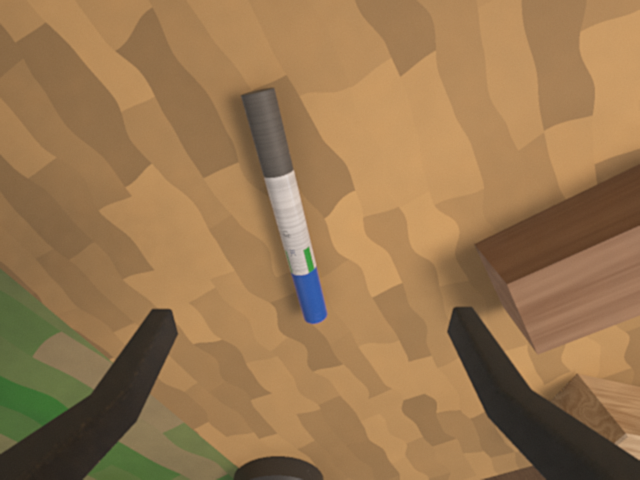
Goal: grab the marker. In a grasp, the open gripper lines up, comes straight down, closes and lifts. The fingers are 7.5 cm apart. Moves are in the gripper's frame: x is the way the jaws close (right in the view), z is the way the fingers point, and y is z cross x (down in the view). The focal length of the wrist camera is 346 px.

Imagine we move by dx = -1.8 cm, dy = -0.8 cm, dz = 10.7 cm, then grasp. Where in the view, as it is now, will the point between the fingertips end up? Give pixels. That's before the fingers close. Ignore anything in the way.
[279, 170]

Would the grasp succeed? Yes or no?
Yes
